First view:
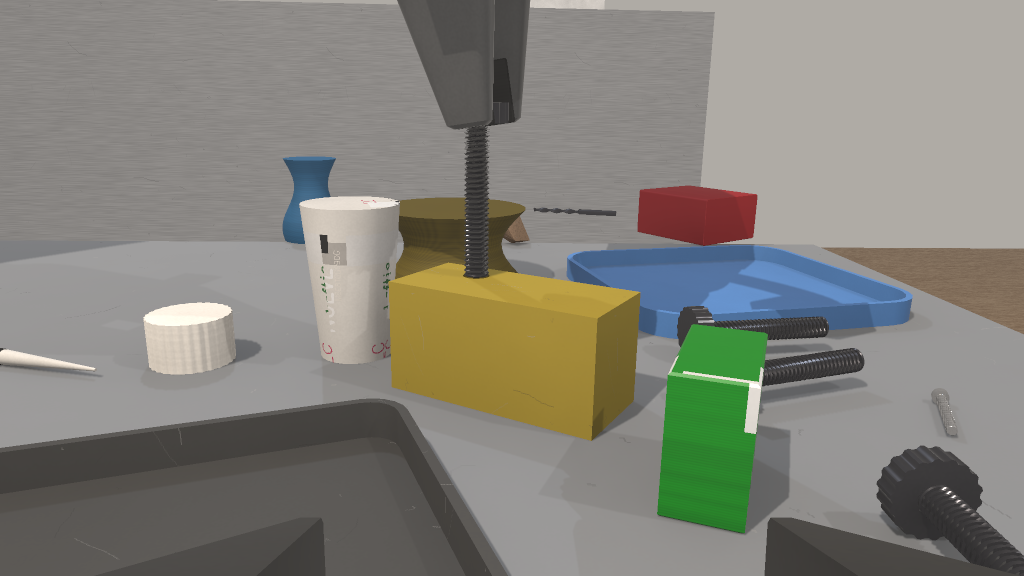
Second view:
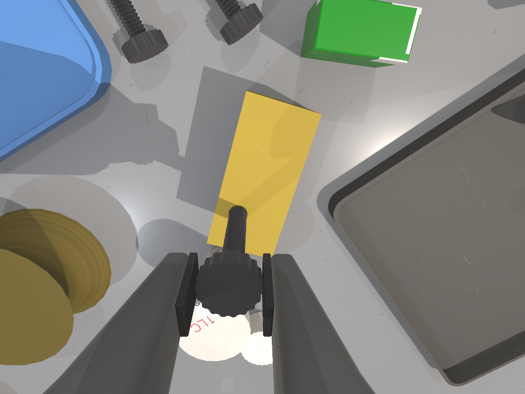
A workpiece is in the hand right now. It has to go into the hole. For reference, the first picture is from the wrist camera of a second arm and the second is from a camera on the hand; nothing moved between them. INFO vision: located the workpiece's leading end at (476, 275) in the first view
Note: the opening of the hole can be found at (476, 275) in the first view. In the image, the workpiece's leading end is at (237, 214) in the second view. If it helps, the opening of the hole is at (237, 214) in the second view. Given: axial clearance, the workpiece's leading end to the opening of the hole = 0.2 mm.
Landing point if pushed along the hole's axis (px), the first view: (476, 275)
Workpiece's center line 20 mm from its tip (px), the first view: (476, 212)
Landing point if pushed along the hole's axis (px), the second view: (238, 214)
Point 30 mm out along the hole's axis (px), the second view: (234, 248)
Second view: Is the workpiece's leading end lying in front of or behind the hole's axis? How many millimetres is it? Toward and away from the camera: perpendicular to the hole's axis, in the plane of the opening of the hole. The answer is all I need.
In front, 0.1 mm
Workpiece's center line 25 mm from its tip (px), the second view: (234, 241)
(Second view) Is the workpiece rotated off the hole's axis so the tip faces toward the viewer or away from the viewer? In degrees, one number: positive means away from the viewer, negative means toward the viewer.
0
